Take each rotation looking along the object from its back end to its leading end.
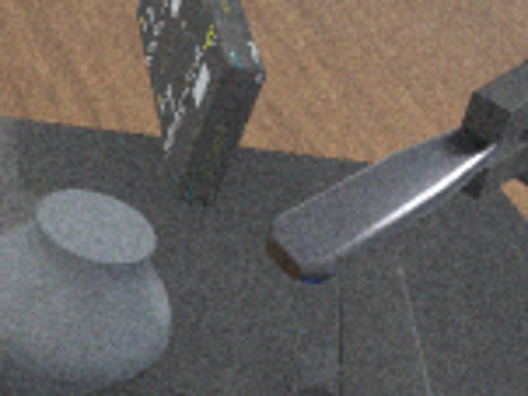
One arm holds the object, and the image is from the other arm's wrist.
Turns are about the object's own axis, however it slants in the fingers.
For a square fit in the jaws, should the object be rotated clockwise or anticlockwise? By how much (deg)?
15° clockwise

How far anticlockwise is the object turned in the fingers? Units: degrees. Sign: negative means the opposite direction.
15
